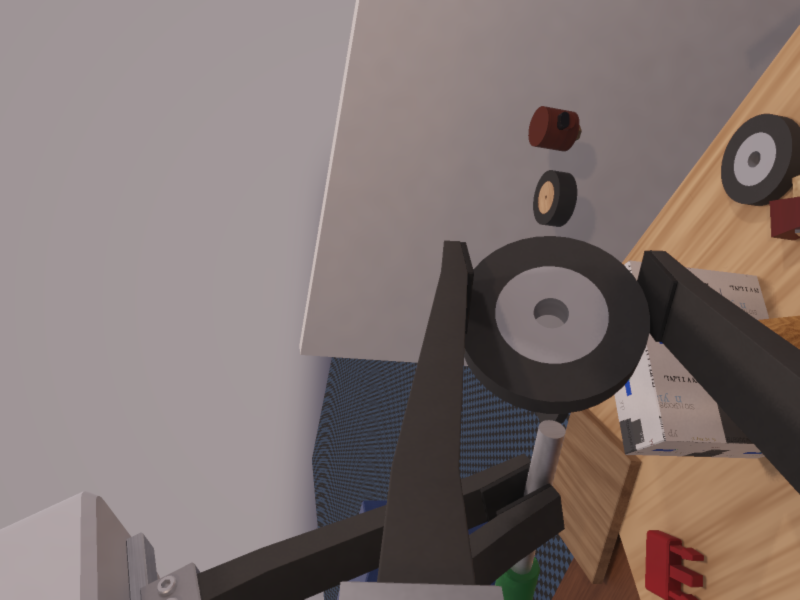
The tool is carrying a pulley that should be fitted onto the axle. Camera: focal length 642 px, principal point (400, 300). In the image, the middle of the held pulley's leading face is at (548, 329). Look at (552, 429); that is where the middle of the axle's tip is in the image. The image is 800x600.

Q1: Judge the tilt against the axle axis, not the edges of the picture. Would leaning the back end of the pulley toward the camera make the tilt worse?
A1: Yes
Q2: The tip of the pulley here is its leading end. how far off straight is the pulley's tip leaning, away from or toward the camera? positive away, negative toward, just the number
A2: +30°
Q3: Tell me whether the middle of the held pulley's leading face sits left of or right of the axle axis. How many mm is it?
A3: left, 6.8 mm
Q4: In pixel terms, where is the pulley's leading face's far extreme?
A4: (565, 256)
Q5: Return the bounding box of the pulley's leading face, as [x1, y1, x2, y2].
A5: [459, 255, 642, 414]
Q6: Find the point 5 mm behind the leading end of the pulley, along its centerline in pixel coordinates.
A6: (550, 320)
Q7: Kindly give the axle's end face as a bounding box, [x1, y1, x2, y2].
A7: [538, 420, 565, 438]
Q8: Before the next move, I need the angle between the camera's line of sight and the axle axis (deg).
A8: 50°
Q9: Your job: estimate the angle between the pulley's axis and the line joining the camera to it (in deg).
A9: 28°
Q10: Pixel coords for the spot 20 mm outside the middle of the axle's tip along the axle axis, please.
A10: (564, 375)
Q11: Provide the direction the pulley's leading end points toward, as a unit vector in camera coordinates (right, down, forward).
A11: [0.13, 0.50, 0.86]
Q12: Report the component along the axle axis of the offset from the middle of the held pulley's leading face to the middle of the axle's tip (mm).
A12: 34.7 mm
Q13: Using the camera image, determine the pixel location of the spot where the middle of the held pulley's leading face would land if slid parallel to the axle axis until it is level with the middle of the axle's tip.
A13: (527, 427)
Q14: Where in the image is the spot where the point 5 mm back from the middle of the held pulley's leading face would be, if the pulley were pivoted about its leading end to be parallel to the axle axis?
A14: (552, 313)
